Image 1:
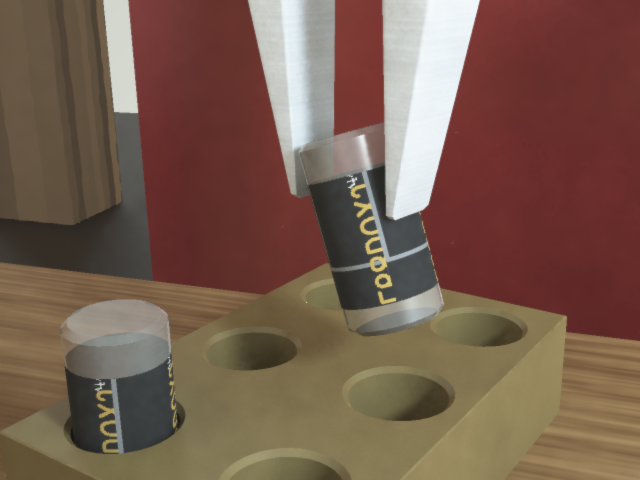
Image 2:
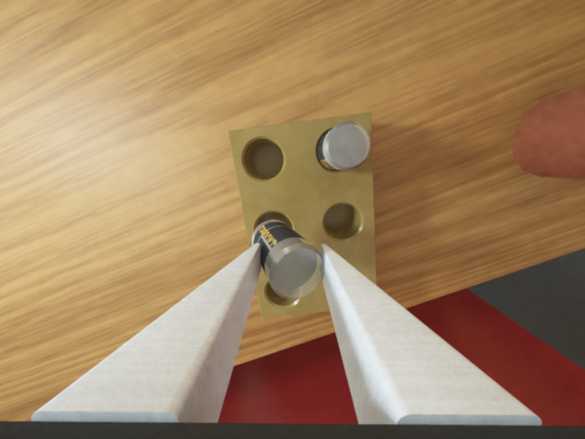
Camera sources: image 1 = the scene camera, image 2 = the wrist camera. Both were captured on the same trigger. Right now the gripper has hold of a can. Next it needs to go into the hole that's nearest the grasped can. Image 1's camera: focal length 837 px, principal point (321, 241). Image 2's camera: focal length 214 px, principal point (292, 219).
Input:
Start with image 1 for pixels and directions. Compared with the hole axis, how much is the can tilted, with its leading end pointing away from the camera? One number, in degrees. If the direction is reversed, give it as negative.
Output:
-11
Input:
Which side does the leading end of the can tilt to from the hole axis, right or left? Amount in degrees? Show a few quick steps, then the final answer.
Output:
Leading end at (396, 321)
50 mm back along its center line: (355, 168)
If it were straight, that would be at (398, 167)
The difference has a component of 43.9 px left
At about 3.3 px/mm, that's 43.9 / 3.3 = 13.3 mm
Its back end leans asin(13.3 / 50) = 15° that way, so its leading end points right
So: 15 deg right
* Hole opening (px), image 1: (398, 391)
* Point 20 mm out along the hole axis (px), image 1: (398, 335)
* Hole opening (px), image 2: (274, 230)
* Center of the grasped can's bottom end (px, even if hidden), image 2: (271, 238)
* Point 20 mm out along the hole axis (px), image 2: (272, 237)
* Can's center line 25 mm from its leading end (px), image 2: (280, 249)
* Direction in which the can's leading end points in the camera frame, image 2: [-0.32, -0.21, 0.92]
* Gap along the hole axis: 25.3 mm
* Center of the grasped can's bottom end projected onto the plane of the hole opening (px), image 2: (274, 229)
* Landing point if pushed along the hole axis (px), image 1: (395, 392)
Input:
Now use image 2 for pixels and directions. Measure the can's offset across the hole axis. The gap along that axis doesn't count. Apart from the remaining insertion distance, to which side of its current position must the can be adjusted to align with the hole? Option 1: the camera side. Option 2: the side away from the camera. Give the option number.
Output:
2
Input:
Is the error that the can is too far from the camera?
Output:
No
